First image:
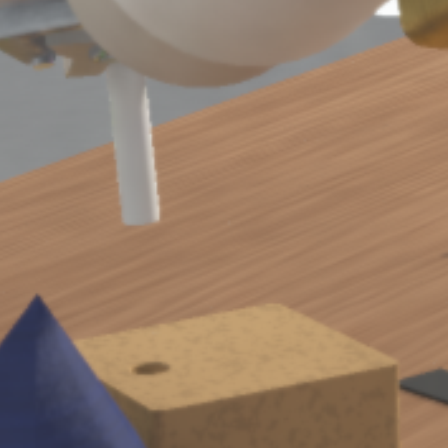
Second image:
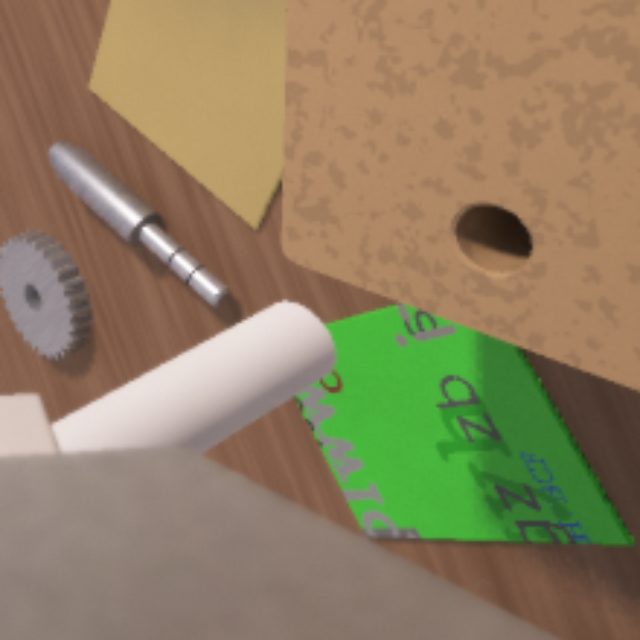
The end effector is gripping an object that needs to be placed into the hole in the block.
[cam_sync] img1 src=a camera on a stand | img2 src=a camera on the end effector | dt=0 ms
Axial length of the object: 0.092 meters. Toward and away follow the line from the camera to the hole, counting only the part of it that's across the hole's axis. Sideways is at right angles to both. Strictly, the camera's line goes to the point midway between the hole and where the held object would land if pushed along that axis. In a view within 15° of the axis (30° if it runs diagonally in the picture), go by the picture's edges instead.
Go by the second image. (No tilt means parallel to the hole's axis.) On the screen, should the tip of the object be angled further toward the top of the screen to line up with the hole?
No

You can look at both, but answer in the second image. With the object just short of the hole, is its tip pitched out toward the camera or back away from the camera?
Out toward the camera

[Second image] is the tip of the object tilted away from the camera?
no
